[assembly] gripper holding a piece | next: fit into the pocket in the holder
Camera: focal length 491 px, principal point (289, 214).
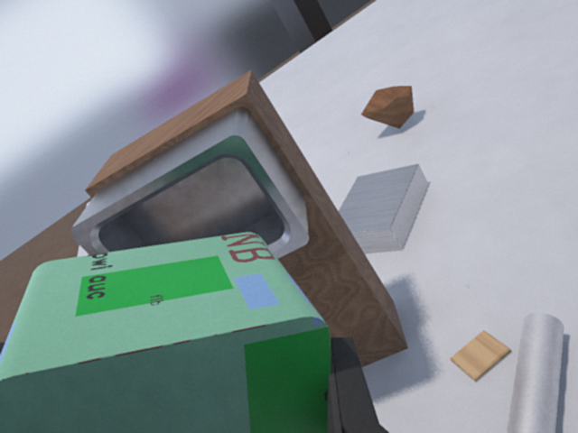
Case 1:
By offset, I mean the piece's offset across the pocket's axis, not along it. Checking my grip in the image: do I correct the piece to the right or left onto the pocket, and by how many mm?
Right, 2.1 mm
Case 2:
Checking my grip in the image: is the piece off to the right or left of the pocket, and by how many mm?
Left, 2.1 mm
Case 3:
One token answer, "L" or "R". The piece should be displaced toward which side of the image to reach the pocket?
R
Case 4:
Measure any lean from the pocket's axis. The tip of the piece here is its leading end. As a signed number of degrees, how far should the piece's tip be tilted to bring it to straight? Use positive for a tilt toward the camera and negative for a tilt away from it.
+16°
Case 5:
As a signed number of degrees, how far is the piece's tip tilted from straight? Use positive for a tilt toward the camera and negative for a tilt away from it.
-16°
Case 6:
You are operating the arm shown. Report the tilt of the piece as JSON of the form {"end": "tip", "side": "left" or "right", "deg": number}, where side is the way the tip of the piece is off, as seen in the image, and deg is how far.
{"end": "tip", "side": "left", "deg": 12}
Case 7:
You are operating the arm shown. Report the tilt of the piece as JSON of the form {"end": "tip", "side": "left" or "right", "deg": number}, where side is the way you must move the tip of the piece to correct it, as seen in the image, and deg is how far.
{"end": "tip", "side": "right", "deg": 12}
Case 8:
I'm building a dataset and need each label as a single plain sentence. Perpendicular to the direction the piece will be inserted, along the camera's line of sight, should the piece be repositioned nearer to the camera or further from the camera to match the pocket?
It should be repositioned further from the camera.
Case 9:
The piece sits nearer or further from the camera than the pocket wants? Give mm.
Nearer, 5.4 mm.
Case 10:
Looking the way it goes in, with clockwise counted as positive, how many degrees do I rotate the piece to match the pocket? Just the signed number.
-30
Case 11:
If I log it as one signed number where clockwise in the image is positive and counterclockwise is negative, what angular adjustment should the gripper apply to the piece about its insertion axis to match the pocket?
-30°
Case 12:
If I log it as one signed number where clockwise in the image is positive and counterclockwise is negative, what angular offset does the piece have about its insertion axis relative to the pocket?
30°
